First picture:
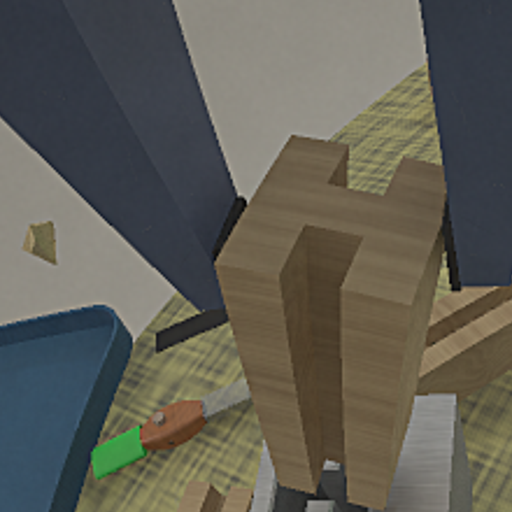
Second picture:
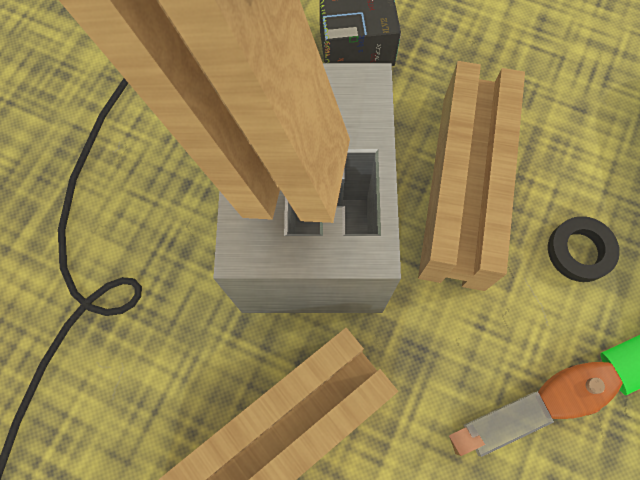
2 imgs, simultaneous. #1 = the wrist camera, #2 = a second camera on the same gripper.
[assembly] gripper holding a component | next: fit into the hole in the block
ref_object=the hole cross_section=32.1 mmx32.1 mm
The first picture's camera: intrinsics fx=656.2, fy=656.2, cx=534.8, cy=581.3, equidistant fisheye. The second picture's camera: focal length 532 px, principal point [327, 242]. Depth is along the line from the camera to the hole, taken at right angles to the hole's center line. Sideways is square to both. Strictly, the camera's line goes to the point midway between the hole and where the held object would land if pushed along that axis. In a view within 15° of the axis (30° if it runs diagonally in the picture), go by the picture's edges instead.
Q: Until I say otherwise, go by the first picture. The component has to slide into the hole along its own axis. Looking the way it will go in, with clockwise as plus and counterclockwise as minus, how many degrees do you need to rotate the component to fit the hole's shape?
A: -10°
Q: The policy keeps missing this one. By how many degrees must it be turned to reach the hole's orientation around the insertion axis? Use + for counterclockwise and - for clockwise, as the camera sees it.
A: 10°
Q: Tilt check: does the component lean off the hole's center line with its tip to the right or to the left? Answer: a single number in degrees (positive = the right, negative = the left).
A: -8
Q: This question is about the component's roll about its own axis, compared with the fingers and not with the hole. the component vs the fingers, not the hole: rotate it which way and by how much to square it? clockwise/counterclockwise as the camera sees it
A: counterclockwise, 11°
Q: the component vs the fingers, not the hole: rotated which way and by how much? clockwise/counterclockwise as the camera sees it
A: clockwise, 11°
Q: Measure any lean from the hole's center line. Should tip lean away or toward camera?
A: toward
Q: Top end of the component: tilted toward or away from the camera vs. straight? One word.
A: toward
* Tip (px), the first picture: [346, 448]
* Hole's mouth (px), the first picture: [322, 483]
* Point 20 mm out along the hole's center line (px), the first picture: [302, 451]
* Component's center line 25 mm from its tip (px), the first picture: [345, 410]
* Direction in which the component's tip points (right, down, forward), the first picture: [-0.25, 0.20, 0.95]
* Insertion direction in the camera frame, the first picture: [0.00, 0.34, 0.94]
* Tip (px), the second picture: [296, 178]
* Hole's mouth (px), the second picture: [332, 191]
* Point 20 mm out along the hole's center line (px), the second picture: [333, 166]
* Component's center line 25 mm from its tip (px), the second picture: [270, 132]
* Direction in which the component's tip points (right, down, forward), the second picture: [0.25, 0.42, 0.87]
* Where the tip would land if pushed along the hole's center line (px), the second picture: [299, 197]
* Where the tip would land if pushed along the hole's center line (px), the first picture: [359, 475]
